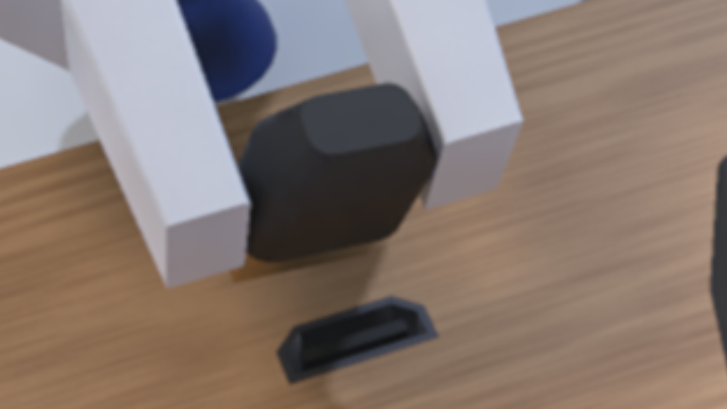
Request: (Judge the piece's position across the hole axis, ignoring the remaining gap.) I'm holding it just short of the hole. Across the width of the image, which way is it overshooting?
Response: To the left.
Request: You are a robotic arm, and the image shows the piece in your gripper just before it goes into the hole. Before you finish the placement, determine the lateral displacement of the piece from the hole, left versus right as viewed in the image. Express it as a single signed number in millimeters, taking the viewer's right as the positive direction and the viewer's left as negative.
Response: -5.4 mm
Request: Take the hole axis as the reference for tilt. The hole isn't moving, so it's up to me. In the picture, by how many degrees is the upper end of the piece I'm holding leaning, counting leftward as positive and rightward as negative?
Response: -14°
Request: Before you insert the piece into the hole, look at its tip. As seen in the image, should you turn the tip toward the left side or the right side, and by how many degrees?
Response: The right side, 14 degrees
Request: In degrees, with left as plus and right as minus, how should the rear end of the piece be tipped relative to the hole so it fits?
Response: +14°
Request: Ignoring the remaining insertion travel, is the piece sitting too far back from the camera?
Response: Yes.
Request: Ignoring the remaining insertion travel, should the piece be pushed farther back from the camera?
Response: No.
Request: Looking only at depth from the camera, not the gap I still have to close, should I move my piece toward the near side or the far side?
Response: Toward the near side.
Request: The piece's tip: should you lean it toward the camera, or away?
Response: toward
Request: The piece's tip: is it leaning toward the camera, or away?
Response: away
